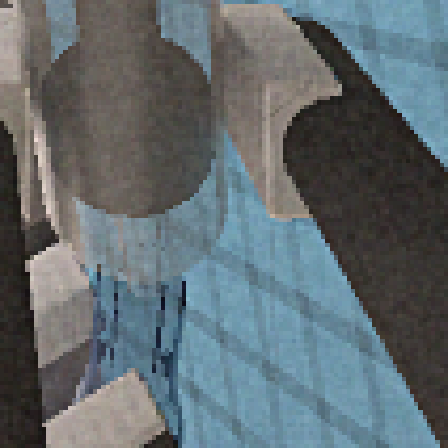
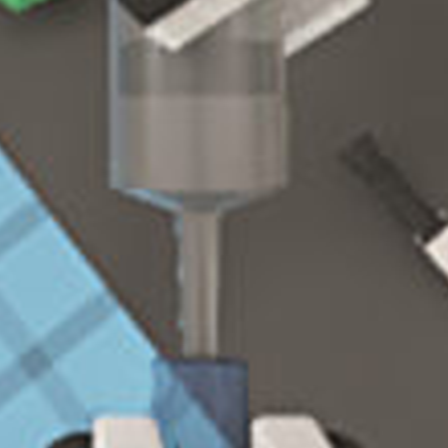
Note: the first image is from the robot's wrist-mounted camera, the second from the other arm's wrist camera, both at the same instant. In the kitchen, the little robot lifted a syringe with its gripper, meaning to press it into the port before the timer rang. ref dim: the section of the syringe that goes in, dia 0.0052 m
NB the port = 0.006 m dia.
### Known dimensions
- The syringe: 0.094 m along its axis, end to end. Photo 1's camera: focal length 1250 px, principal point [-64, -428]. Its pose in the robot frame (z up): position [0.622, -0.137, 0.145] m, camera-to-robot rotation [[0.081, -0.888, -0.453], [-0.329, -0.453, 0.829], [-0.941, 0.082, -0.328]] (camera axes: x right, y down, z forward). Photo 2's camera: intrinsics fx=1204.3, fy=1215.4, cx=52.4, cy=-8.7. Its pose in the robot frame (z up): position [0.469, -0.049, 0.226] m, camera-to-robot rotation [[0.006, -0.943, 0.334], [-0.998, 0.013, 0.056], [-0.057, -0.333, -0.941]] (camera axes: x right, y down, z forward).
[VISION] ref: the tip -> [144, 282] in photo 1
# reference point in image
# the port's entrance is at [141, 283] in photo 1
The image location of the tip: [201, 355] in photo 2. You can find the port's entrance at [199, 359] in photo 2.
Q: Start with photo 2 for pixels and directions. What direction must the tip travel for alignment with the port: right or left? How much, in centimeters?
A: Left, 0.02 cm
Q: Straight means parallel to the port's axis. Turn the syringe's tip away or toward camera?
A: toward
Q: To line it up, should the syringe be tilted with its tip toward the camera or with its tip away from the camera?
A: Tilt it 7.4° with its tip toward the camera.
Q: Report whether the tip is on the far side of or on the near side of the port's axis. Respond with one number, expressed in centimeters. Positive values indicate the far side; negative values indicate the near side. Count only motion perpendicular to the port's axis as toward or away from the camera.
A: 0.03
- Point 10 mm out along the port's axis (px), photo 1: [145, 233]
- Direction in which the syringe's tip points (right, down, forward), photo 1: [0.14, 0.84, 0.52]
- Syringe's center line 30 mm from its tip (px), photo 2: [197, 95]
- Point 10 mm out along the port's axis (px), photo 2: [196, 270]
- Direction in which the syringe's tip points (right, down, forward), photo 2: [0.00, 0.99, -0.10]
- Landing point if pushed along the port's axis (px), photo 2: [201, 359]
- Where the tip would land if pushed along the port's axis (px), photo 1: [144, 284]
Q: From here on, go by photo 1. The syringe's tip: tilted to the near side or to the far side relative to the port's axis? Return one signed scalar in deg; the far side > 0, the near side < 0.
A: 4.3
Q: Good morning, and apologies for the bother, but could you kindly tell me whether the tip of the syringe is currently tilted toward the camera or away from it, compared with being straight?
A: Away
